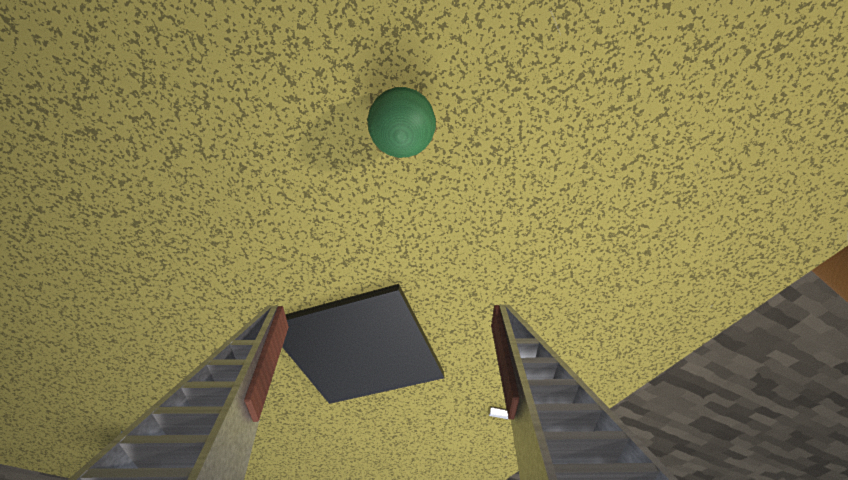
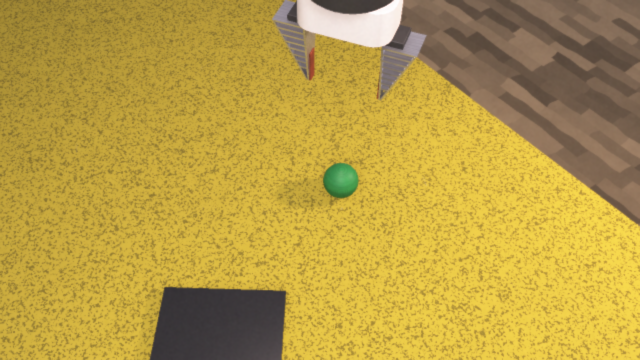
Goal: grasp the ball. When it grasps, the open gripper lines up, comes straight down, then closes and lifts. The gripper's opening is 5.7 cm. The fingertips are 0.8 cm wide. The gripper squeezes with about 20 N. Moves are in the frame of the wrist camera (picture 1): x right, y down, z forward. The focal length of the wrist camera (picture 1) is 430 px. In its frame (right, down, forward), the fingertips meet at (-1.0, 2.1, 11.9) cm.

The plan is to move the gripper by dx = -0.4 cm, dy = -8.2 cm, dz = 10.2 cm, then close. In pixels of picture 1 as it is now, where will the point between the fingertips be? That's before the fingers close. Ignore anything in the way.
(397, 121)

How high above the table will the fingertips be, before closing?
1.8 cm

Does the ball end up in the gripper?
Yes

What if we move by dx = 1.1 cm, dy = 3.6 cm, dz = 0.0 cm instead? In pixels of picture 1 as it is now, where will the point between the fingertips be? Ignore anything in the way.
(430, 444)
